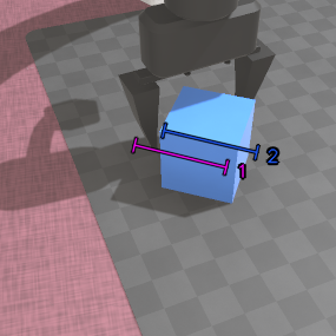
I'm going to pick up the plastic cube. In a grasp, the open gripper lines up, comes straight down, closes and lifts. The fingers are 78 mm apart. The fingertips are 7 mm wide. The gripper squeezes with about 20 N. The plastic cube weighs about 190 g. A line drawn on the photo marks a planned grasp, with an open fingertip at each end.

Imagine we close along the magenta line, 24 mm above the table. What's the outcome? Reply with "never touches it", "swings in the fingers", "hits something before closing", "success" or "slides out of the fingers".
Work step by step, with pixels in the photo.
Open fingertips: (134, 145) and (226, 167)
Way in: a finger hits the plastic cube at (228, 136).
Answer: hits something before closing
